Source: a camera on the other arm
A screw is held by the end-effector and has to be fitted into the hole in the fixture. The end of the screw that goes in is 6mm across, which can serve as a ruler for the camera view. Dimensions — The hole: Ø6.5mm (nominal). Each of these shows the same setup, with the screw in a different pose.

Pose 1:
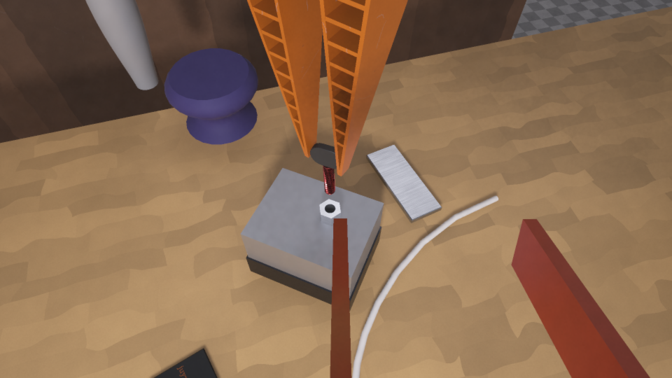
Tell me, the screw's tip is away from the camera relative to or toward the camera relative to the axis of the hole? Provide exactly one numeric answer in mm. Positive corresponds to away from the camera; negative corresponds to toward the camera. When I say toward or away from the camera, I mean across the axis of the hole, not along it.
0
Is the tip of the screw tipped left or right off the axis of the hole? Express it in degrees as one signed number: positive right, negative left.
2
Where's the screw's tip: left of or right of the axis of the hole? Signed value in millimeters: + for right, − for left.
0
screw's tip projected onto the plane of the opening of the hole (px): [330, 208]
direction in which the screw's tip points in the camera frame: [0.03, 0.60, 0.80]

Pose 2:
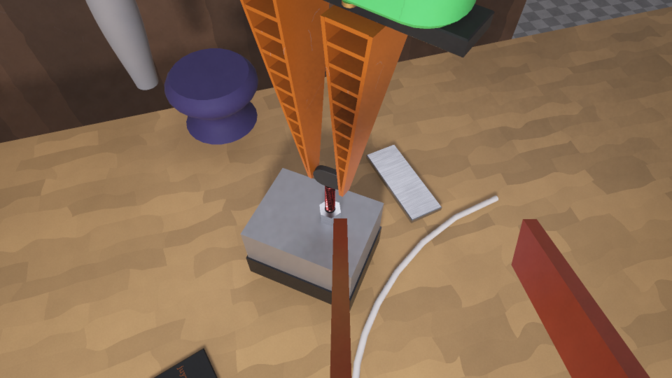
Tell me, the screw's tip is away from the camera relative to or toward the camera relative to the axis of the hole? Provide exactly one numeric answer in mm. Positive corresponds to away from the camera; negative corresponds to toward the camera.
0
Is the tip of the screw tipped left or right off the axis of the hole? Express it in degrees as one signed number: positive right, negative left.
0
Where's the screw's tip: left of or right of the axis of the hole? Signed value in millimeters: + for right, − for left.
0
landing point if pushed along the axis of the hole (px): [330, 208]
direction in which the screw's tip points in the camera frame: [-0.01, 0.58, 0.81]

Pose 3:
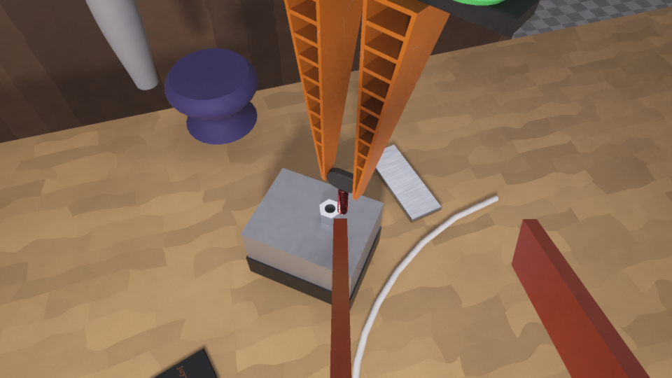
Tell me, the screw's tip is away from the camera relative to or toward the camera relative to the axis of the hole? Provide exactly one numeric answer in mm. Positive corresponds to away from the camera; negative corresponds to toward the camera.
-5
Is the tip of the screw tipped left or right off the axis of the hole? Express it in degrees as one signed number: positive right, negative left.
0
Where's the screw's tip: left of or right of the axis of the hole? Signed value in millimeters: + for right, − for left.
7
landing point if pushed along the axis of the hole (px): [342, 215]
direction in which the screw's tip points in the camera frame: [-0.01, 0.58, 0.81]
